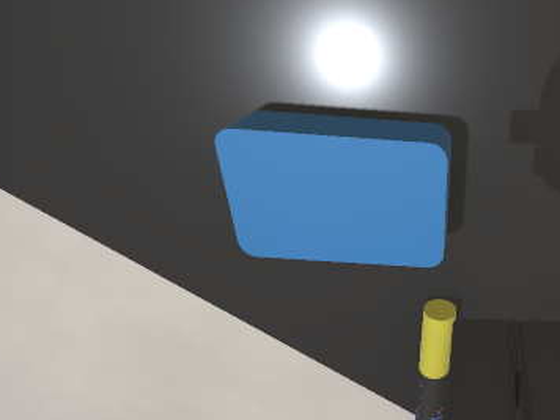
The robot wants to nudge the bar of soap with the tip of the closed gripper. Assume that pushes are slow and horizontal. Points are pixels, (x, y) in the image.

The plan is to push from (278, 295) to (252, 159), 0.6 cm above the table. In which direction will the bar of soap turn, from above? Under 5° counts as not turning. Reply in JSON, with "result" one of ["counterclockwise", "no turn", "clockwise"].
{"result": "clockwise"}
